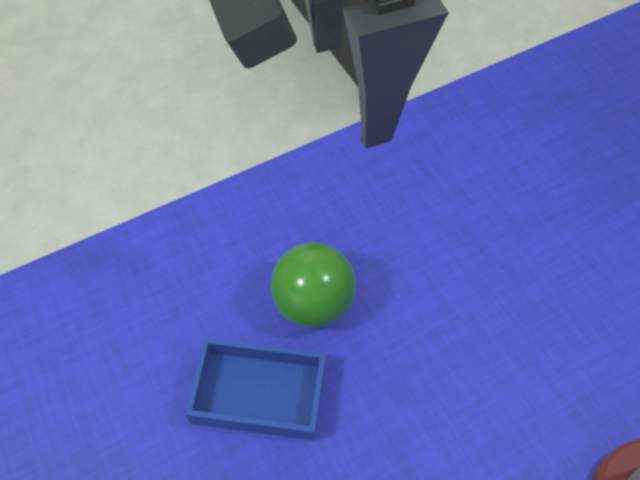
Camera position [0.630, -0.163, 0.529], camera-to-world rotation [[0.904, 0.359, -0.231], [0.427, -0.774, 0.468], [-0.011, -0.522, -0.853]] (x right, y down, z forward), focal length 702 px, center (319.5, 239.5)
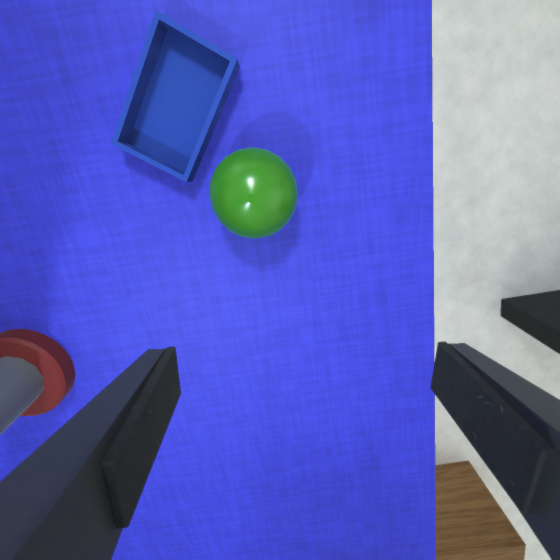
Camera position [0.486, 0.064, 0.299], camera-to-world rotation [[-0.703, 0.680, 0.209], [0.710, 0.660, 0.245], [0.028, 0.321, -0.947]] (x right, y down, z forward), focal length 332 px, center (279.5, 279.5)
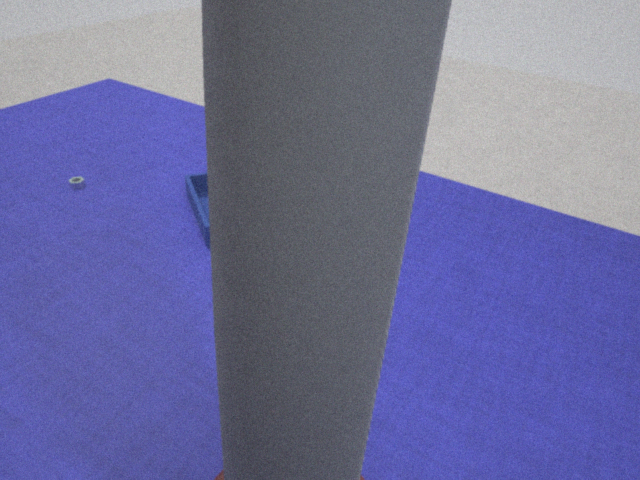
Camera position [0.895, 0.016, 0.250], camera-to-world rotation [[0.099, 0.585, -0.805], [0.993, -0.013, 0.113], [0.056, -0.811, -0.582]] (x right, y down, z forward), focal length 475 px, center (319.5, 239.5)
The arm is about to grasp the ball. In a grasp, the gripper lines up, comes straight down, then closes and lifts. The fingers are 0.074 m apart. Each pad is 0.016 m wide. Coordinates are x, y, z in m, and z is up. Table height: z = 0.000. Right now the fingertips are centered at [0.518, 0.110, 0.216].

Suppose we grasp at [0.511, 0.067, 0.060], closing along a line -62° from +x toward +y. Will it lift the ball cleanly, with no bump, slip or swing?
No
